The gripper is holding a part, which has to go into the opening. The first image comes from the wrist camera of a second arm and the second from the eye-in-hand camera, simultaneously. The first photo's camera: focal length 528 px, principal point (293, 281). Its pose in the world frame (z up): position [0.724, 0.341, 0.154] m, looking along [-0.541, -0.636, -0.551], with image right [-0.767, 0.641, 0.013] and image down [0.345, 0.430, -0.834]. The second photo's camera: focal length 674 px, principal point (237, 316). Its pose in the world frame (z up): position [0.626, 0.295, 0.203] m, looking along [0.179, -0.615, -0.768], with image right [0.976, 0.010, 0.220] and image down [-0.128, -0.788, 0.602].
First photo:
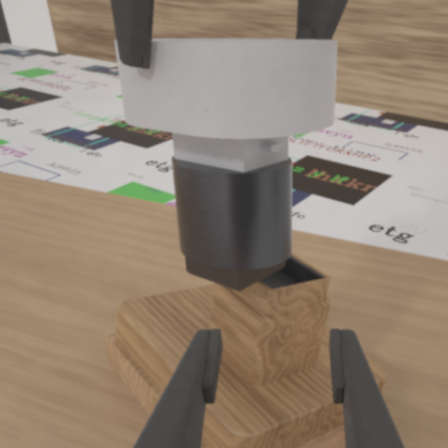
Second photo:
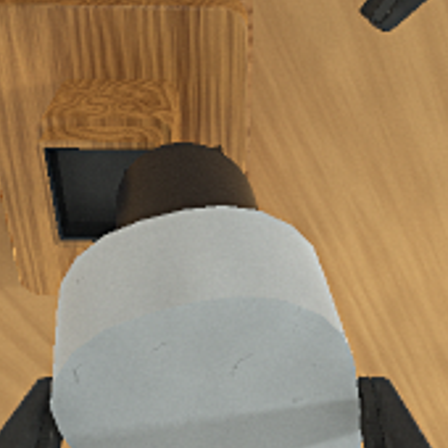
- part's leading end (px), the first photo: (236, 270)
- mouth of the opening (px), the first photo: (277, 267)
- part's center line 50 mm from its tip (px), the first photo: (228, 105)
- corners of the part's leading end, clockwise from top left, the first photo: (189, 273), (234, 253), (283, 268), (239, 291)
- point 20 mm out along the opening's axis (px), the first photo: (288, 213)
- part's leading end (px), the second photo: (184, 196)
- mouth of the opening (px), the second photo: (103, 197)
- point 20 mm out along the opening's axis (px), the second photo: (89, 242)
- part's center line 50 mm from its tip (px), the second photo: (208, 356)
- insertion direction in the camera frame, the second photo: [0.00, -0.62, 0.79]
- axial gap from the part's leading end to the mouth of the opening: 2.8 mm
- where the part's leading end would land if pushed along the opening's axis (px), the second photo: (185, 190)
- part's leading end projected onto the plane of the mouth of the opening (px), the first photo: (235, 278)

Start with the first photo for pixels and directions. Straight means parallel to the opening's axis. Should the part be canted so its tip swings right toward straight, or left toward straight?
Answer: Left

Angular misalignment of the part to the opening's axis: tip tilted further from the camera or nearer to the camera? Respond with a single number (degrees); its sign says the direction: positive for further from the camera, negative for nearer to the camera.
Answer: 0

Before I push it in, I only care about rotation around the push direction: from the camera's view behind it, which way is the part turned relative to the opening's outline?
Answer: Counterclockwise

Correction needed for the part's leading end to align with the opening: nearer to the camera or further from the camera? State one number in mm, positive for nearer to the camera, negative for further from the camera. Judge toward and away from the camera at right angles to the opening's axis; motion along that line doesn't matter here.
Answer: -14.2

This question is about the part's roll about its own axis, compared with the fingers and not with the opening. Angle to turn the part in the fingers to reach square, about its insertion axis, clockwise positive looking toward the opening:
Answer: +12°

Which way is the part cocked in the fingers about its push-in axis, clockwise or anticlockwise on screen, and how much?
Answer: anticlockwise, 12°

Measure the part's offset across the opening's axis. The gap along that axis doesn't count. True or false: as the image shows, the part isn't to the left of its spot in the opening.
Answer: False

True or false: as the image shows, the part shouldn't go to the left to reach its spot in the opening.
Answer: True
